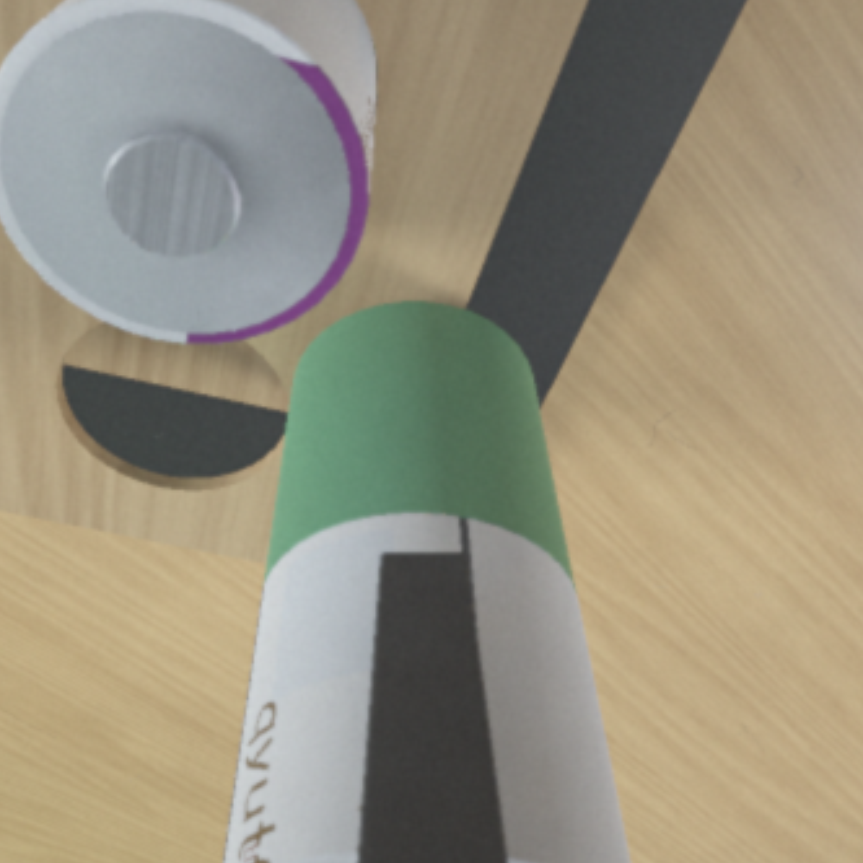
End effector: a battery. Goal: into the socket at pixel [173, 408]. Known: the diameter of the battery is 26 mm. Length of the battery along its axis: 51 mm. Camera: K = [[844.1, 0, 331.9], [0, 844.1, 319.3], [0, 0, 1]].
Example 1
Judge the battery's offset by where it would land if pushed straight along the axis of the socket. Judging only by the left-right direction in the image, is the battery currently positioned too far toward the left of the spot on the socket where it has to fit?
No

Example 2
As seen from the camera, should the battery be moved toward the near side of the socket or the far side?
far

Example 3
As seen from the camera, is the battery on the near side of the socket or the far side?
near

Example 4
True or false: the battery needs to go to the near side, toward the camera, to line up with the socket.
False
